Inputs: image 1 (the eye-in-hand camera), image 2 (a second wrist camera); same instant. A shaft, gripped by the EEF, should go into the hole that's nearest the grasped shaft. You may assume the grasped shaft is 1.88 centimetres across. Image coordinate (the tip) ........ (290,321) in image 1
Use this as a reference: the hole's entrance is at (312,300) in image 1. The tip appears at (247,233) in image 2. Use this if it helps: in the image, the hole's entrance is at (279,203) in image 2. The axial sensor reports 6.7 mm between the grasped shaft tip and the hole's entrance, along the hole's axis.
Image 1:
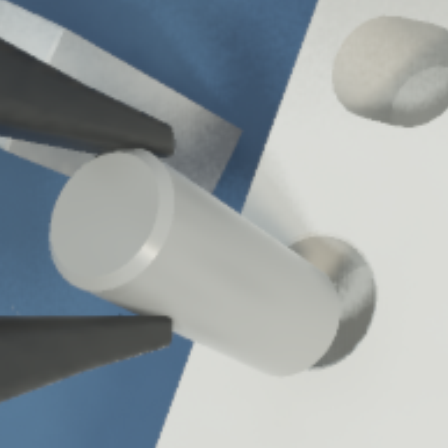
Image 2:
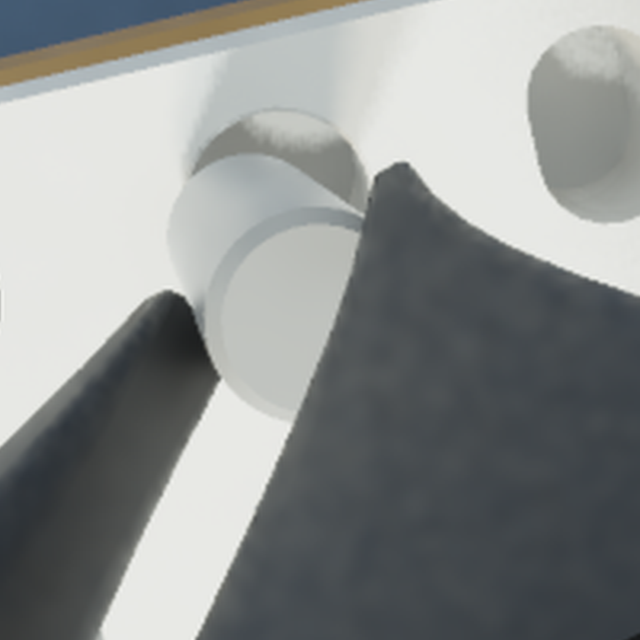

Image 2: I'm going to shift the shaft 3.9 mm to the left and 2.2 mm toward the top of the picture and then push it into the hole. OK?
No. That move goes the wrong way. Swing the shaft's back end 6 degrees to the left and 3 degrees toward the bottom of the picture, pivoting on its tip. Move the shaft 3.9 mm to the right and 2.2 mm toward the top of the picture. Then slide it straight in.

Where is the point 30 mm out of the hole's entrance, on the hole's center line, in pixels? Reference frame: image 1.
(212,264)

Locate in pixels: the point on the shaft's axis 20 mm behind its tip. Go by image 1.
(225,283)

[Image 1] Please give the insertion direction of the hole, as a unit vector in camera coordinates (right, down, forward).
[0.46, 0.15, 0.87]

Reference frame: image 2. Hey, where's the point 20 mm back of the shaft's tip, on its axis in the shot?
(271,262)

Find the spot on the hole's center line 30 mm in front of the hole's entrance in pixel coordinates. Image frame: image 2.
(289,258)

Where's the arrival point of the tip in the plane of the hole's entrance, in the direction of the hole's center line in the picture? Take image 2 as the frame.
(247,222)

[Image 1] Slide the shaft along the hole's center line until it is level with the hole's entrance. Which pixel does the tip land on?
(310,327)
